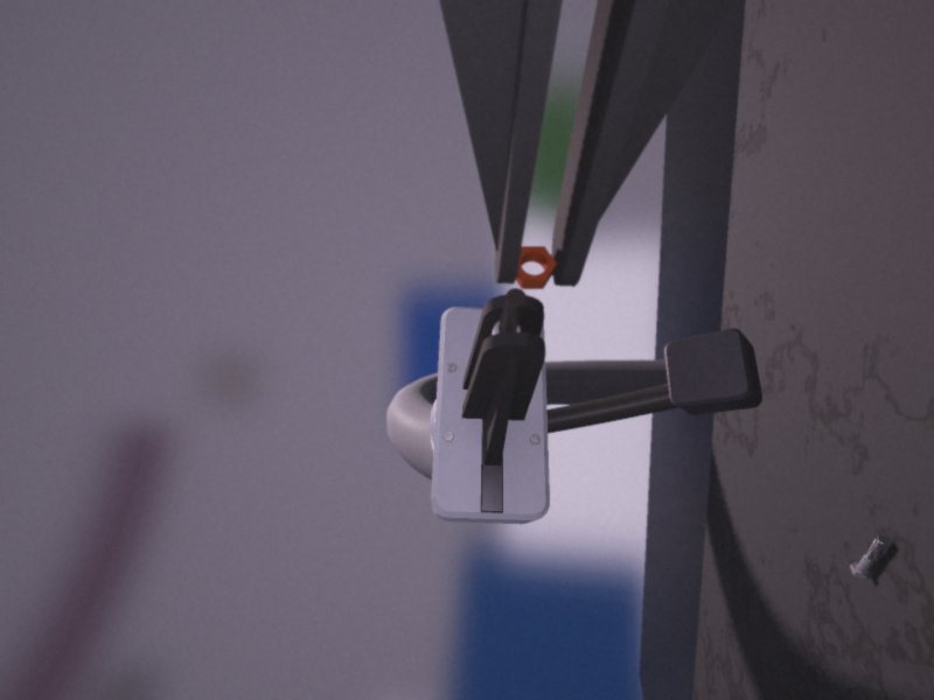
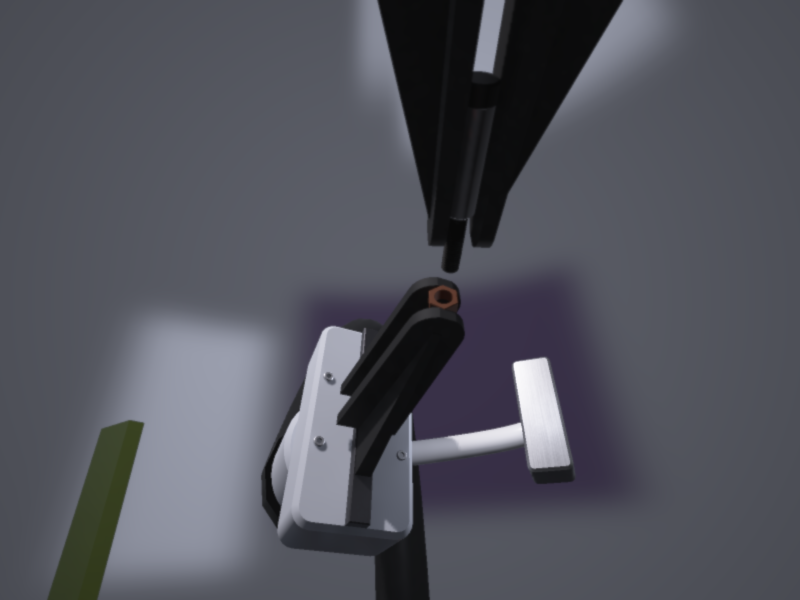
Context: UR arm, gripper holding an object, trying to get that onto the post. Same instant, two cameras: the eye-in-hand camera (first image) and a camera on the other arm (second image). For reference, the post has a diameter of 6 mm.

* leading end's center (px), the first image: [531, 272]
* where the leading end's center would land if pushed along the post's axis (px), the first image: [525, 293]

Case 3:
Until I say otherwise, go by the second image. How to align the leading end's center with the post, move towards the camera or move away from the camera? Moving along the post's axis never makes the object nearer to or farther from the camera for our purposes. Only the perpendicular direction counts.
away
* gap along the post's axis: 11.0 mm
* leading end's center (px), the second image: [443, 296]
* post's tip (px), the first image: [516, 296]
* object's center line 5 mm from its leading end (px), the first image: [534, 263]
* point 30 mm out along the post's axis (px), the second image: [440, 326]
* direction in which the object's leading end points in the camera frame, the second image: [-0.02, -0.64, -0.77]
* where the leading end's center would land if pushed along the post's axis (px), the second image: [447, 273]

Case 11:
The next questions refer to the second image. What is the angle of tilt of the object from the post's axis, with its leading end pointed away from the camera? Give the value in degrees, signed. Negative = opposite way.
-3.8
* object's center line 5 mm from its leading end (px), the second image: [442, 305]
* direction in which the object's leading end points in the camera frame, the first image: [0.02, 0.34, 0.94]
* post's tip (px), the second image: [449, 267]
